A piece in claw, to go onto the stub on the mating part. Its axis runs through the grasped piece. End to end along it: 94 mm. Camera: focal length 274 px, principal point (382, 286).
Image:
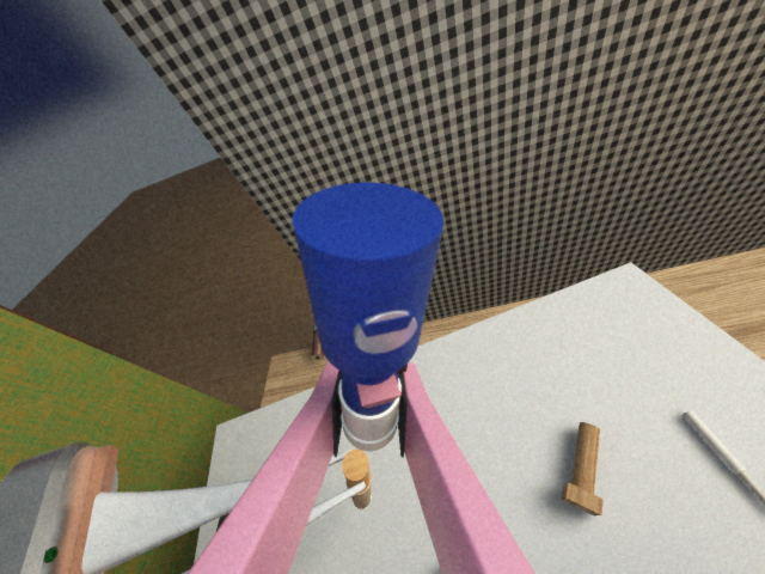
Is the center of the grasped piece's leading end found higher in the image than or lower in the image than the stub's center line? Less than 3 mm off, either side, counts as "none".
higher

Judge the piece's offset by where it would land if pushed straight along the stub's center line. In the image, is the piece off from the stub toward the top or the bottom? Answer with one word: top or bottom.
top

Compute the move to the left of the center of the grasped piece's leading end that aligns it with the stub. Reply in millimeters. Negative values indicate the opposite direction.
8.2

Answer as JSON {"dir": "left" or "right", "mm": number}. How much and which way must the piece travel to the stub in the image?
{"dir": "left", "mm": 8.2}

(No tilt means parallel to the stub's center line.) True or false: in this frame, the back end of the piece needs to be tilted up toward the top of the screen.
False

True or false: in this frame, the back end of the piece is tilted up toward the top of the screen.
True
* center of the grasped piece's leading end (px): (370, 420)
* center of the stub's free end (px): (355, 464)
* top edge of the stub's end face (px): (356, 449)
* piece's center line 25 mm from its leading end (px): (370, 393)
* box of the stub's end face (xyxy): [342, 449, 369, 480]
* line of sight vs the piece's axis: 20°
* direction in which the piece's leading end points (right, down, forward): [-0.03, 0.72, 0.69]
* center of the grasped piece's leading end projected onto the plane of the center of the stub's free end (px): (370, 455)
